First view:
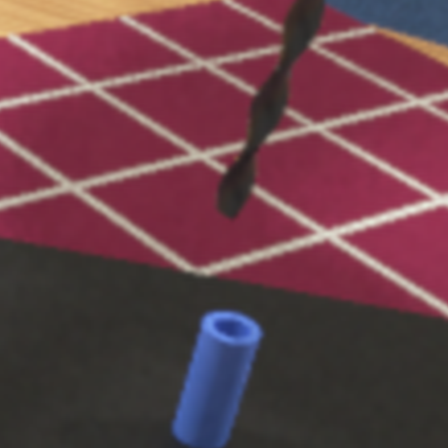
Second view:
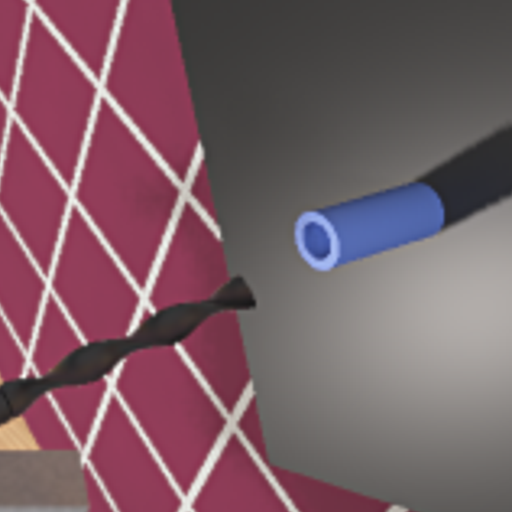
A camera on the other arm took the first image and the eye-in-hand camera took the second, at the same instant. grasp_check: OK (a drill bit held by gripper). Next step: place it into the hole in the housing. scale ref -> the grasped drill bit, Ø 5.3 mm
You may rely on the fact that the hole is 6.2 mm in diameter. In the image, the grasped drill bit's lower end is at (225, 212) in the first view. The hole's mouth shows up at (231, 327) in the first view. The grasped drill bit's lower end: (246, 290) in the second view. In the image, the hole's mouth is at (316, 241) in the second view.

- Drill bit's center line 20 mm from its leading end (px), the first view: (274, 91)
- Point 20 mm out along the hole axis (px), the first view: (264, 220)
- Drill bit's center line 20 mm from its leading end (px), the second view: (127, 346)
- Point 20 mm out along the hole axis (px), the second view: (211, 272)
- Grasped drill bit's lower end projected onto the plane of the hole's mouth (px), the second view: (347, 259)
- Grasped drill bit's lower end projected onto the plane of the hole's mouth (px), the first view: (196, 312)

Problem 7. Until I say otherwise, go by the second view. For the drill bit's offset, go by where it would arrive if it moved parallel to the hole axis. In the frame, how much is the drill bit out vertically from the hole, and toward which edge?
4.0 mm, toward the bottom edge

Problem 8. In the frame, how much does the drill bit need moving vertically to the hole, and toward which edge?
4.0 mm, toward the top edge

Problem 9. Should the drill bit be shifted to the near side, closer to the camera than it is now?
No

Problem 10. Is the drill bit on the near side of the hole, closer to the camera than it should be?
Yes

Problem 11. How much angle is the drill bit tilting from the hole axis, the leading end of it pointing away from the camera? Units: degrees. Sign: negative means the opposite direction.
-9.2

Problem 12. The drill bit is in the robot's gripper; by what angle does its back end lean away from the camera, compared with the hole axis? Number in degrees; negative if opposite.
+9.2

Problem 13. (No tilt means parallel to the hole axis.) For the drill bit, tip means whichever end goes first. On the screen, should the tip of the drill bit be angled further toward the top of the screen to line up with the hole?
No

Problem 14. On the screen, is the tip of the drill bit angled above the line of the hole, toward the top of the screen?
Yes

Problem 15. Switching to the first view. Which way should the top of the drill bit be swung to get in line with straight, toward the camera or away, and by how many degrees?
Toward the camera, 9.8°
